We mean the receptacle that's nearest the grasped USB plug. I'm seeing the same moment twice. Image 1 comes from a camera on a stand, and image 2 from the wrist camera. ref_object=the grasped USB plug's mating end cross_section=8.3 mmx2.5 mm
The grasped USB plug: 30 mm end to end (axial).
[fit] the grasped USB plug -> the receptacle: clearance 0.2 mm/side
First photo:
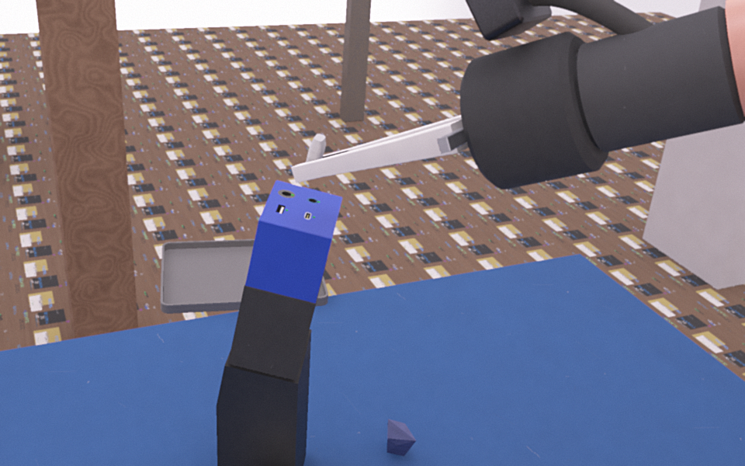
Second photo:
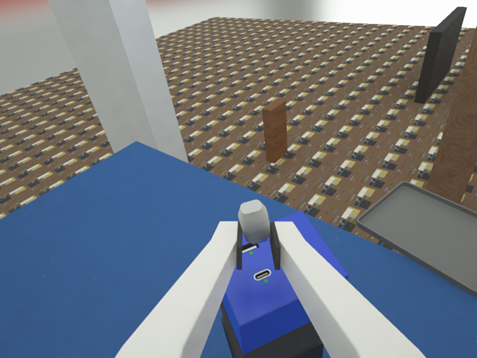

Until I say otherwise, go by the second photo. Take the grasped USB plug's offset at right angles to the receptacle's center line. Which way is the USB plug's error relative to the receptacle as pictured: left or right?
Left
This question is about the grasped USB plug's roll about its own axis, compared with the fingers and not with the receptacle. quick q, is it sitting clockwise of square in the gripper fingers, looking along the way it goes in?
no
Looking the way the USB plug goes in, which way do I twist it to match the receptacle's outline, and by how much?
Counterclockwise, 12°
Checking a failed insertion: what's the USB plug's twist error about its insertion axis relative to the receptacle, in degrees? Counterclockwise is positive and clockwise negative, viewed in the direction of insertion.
-12°
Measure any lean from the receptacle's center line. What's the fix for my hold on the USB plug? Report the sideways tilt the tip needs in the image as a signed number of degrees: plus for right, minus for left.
-7°
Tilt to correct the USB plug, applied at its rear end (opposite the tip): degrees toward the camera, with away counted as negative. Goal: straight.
-4°
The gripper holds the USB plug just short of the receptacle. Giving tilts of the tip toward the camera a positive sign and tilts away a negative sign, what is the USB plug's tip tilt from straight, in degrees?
-4°
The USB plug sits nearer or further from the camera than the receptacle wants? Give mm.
Further, 4.1 mm.
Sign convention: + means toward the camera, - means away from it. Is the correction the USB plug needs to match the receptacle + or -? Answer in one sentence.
The correction is +.
